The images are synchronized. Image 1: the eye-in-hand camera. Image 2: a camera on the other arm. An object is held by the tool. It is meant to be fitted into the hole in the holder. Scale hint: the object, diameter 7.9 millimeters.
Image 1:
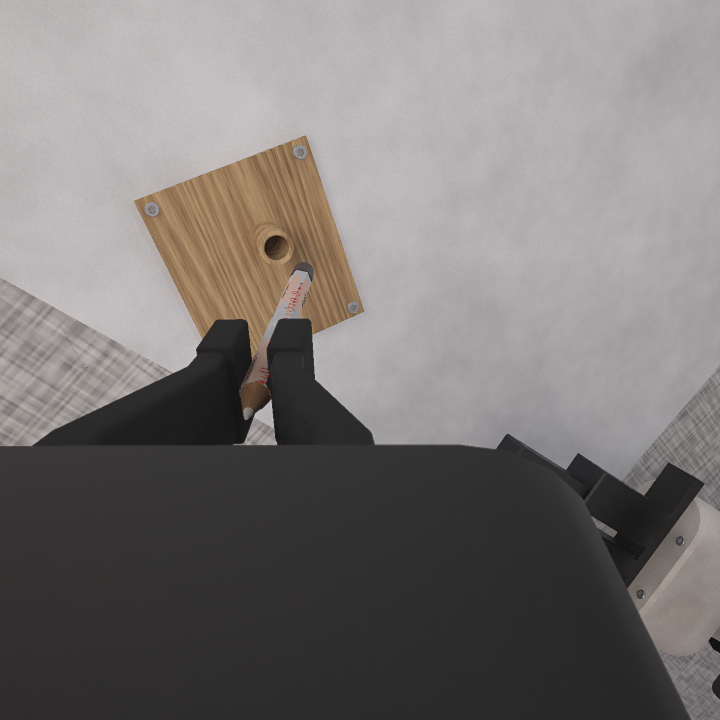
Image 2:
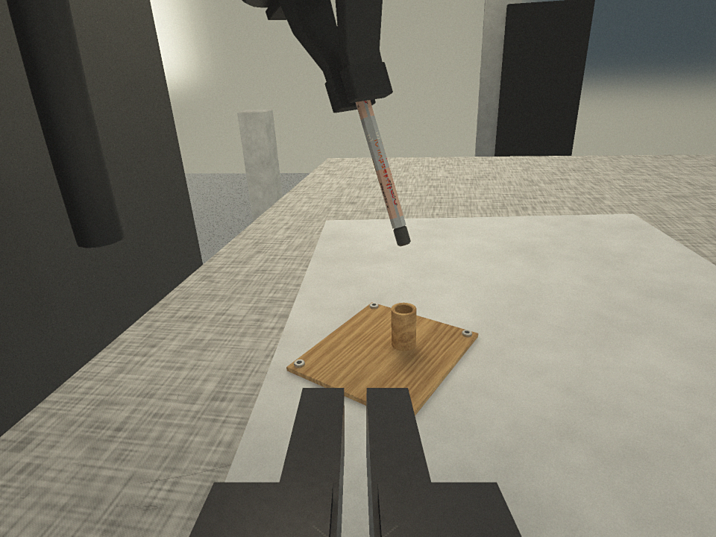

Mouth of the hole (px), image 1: (276, 248)
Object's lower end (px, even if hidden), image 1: (303, 271)
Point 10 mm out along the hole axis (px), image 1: (282, 253)
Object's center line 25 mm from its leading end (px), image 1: (295, 293)
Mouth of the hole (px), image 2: (403, 308)
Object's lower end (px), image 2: (404, 244)
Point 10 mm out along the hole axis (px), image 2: (403, 293)
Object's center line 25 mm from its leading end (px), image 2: (392, 201)
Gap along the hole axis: 41 mm
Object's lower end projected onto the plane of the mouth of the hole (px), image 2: (404, 309)
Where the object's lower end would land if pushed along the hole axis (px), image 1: (279, 248)
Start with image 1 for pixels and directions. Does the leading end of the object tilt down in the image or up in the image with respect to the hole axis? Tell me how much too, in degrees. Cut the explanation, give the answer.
2° up
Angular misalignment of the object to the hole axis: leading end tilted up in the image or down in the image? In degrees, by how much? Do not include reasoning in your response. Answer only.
2° up
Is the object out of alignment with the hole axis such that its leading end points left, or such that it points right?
Right
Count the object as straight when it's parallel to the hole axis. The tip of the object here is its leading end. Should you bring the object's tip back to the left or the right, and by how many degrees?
The left, 22°
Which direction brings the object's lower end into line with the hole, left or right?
Left
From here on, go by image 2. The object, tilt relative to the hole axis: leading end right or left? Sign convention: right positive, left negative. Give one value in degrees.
+16
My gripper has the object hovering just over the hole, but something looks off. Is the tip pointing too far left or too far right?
Too far right.
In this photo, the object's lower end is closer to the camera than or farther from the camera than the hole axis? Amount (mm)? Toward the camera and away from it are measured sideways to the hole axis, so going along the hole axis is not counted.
1 mm closer
